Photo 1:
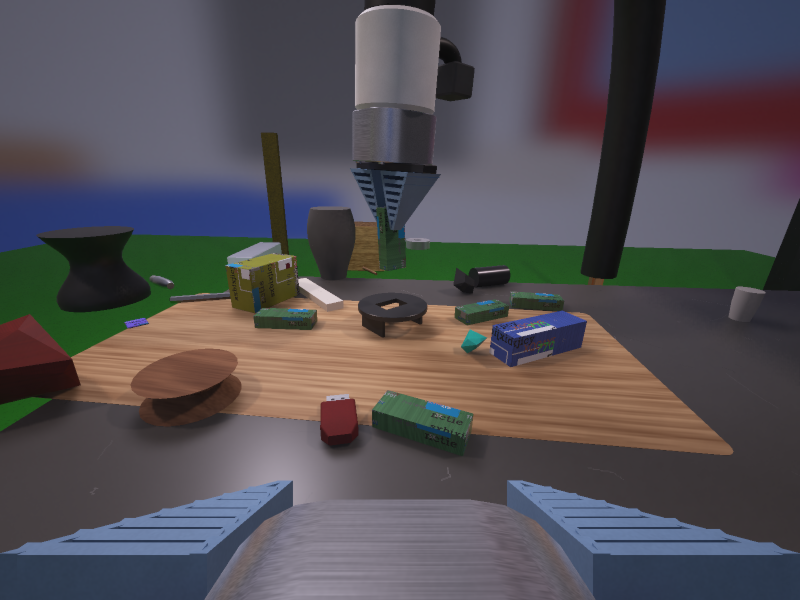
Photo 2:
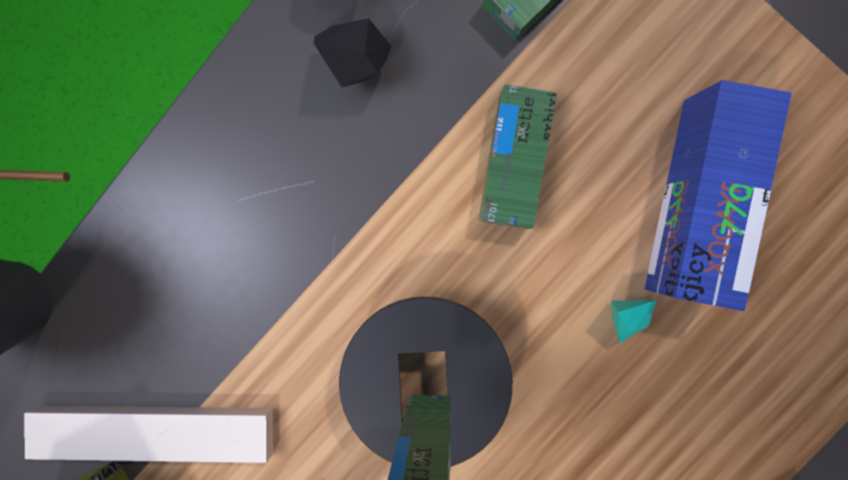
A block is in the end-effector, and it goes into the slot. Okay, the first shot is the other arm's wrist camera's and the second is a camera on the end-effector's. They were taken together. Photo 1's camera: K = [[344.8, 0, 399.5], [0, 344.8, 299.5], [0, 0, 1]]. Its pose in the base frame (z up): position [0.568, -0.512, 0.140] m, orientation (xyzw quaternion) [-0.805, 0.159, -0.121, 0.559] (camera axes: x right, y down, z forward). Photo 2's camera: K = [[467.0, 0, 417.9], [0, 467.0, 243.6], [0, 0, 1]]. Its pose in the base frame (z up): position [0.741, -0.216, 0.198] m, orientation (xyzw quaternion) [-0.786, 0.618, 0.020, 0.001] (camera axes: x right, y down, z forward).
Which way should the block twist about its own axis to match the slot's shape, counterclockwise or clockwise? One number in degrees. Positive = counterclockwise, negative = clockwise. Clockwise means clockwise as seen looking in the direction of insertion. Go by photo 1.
3

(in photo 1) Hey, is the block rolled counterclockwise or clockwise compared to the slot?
Clockwise

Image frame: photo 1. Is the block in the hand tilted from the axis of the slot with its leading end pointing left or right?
Right

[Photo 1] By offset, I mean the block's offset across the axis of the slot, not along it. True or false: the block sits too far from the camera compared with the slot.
False
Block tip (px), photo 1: (392, 268)
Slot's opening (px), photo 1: (391, 303)
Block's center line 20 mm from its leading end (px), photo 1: (391, 246)
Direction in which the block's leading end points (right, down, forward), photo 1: [0.04, 0.94, 0.33]
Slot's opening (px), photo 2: (423, 386)
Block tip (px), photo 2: (429, 428)
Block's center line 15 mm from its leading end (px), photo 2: (426, 453)
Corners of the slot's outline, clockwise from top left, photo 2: (397, 353), (445, 351), (448, 420), (401, 422)
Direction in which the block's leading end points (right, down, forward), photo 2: [0.08, -0.06, 1.00]
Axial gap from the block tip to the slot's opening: 35.9 mm
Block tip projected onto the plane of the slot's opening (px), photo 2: (430, 389)
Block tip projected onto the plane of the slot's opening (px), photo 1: (392, 304)

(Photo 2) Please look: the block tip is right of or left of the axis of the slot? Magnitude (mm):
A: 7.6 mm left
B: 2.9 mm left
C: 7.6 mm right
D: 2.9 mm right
D

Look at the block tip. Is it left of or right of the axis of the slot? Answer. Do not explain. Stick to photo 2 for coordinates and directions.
Right
